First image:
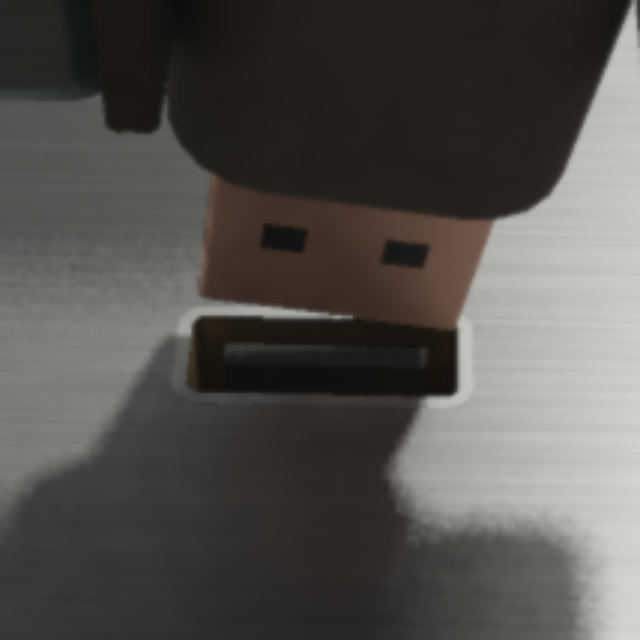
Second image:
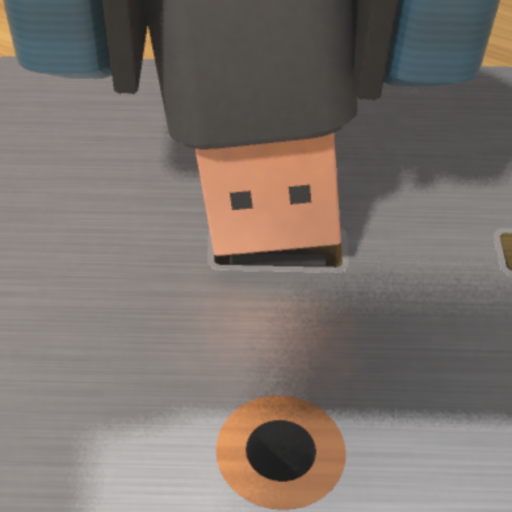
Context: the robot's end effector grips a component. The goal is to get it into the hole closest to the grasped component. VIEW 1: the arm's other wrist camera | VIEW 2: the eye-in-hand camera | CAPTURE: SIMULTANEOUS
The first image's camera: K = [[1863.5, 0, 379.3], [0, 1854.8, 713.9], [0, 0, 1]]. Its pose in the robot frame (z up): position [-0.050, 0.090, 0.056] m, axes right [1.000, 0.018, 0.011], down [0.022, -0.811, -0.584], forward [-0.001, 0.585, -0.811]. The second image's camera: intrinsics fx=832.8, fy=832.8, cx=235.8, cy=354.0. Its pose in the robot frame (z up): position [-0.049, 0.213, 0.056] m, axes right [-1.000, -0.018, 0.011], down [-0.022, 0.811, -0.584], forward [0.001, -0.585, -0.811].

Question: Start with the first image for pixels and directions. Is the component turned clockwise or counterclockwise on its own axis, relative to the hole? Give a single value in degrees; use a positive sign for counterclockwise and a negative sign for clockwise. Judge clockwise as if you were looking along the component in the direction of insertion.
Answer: 0
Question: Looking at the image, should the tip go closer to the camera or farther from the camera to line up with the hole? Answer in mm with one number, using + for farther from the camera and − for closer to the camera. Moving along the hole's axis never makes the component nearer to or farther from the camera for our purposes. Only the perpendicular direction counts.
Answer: -2.0
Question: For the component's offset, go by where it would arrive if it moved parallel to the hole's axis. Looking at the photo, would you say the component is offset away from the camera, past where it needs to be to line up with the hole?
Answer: Yes
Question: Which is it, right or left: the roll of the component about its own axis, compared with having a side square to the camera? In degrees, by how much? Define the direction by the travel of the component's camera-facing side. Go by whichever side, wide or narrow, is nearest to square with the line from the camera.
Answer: 8 deg right
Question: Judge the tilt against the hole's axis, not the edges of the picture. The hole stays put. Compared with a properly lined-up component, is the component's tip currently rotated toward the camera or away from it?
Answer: The tip is rotated 16° away from the camera.
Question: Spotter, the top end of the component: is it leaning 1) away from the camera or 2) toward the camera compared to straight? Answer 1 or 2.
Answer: 2
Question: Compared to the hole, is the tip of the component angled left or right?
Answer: Left.
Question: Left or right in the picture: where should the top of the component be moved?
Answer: Left
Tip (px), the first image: (330, 276)
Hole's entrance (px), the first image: (324, 356)
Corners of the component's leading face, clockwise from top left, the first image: (205, 218), (458, 251), (455, 333), (197, 301)
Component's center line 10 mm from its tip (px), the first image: (361, 141)
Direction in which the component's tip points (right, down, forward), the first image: [-0.15, 0.34, 0.93]
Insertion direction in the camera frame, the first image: [-0.01, 0.58, 0.81]
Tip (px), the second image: (277, 239)
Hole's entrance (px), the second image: (277, 247)
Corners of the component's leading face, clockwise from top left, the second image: (216, 232), (338, 221), (341, 245), (213, 257)
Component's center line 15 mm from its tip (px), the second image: (258, 86)
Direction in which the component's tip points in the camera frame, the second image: [0.13, 0.77, 0.62]
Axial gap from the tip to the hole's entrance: 3.2 mm
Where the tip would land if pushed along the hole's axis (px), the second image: (275, 261)
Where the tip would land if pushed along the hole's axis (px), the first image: (331, 327)
